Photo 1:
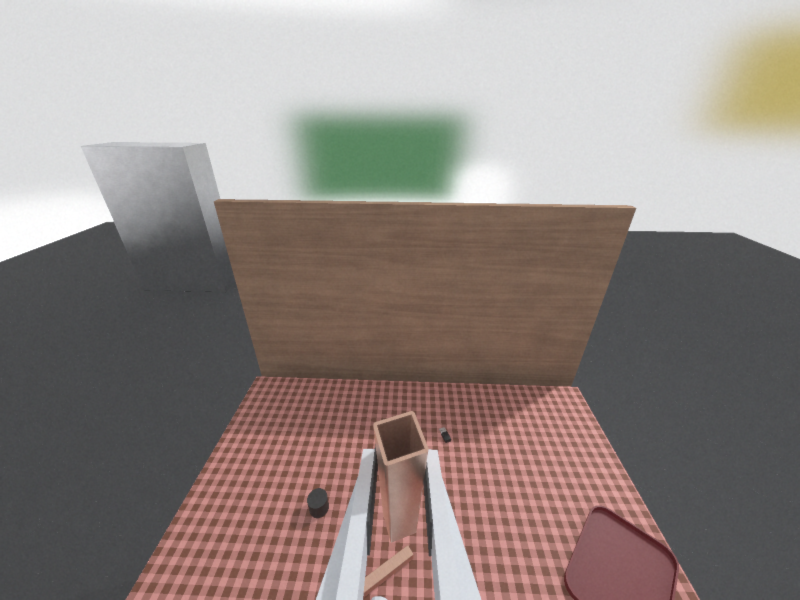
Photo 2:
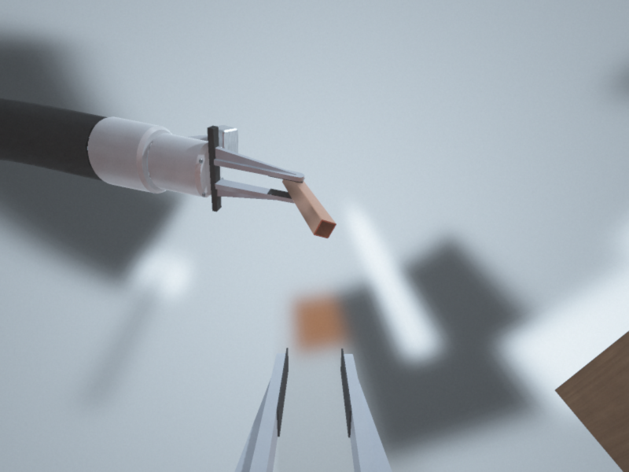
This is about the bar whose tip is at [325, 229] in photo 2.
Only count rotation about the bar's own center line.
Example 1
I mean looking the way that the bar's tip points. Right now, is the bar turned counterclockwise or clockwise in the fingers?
Counterclockwise
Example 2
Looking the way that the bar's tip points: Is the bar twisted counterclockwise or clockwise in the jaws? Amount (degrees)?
Counterclockwise, 19 deg
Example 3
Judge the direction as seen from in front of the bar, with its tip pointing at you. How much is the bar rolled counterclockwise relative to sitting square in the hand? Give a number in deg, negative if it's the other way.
-19
